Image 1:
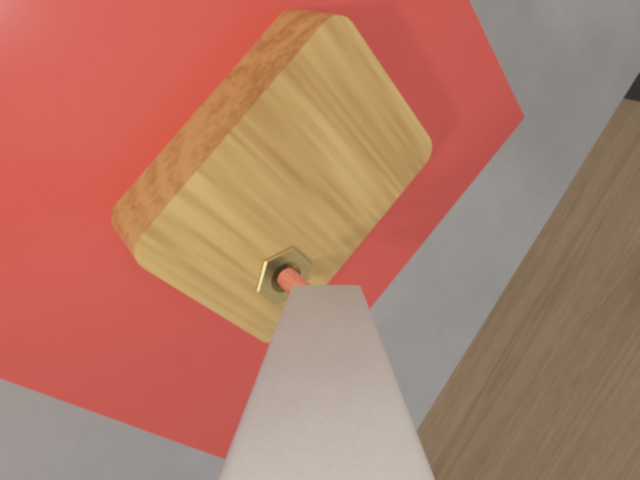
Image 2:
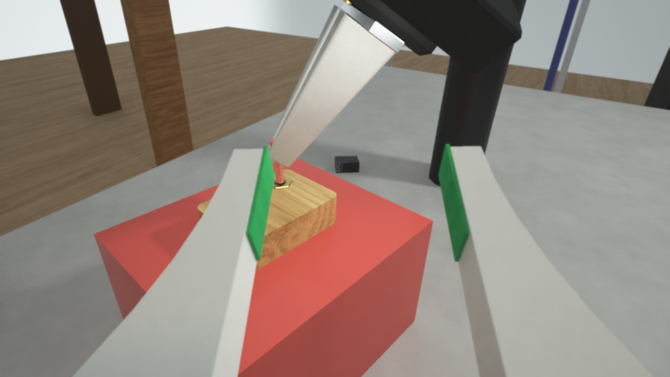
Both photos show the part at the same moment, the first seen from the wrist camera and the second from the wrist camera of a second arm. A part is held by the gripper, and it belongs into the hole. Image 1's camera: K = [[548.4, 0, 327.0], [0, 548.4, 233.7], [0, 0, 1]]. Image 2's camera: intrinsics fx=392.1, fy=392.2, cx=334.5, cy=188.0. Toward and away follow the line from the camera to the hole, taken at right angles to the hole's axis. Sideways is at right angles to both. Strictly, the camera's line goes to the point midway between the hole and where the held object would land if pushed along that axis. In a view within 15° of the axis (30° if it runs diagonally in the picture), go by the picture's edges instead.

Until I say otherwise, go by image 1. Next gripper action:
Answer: It's lined up and straight, so push it straight in.
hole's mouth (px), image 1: [286, 277]
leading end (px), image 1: [286, 277]
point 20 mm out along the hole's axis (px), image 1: [325, 312]
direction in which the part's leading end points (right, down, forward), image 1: [-0.54, -0.38, 0.75]
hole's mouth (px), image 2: [280, 181]
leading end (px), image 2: [279, 181]
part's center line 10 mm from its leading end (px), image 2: [279, 169]
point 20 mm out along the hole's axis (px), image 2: [278, 156]
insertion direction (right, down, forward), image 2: [-0.03, 0.87, 0.50]
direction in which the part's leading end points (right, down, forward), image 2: [-0.03, 0.86, 0.50]
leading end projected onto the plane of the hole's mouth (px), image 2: [279, 181]
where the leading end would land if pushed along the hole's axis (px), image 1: [286, 277]
